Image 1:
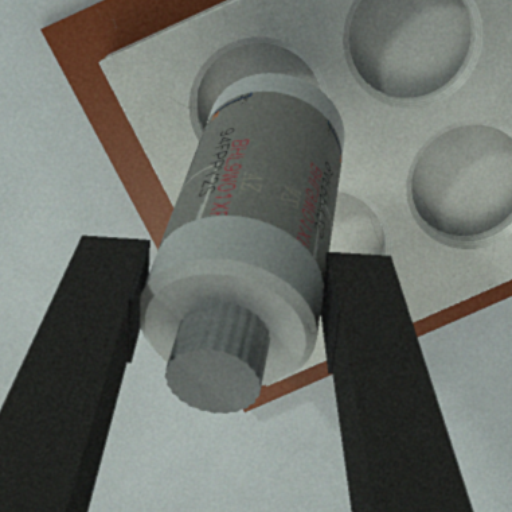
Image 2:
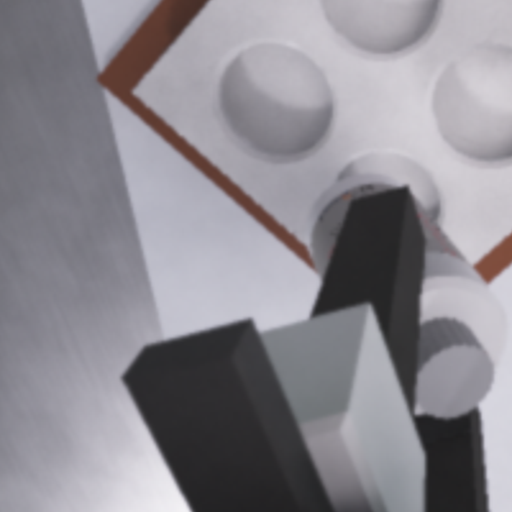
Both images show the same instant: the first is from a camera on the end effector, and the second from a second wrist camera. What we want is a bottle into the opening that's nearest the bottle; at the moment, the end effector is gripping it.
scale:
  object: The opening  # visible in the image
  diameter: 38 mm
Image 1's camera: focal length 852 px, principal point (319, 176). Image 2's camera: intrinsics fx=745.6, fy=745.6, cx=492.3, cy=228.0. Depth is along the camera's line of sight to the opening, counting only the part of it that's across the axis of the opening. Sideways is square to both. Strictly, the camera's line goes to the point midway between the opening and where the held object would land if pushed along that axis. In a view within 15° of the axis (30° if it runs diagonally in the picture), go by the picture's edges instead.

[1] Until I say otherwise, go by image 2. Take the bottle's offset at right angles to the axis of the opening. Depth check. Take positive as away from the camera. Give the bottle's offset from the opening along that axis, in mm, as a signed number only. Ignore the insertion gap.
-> -3.1

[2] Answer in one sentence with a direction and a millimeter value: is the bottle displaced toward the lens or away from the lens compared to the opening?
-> It is displaced 3.1 mm toward the lens.

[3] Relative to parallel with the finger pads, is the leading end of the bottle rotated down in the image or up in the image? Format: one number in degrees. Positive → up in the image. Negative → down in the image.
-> 7.7

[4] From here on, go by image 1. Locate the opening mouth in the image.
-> (259, 107)

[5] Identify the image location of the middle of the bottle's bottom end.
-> (277, 128)

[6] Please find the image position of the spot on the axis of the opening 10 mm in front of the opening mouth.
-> (260, 114)

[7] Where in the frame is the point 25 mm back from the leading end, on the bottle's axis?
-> (263, 185)

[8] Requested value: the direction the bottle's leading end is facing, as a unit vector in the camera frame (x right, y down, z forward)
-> [0.10, -0.59, 0.80]

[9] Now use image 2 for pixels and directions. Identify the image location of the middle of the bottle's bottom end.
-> (364, 226)

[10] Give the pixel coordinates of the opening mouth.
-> (385, 206)

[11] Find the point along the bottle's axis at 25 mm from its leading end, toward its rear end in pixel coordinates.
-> (384, 261)

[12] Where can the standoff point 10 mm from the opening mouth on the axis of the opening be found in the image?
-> (380, 216)

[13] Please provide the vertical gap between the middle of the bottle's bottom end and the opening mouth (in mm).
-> 29.4

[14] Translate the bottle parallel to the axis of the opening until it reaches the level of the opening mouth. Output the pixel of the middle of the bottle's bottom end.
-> (379, 194)

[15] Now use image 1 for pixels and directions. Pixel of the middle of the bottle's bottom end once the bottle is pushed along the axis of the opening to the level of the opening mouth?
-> (275, 107)

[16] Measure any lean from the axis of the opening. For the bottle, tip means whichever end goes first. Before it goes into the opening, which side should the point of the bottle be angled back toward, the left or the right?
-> It should be angled back toward the left.
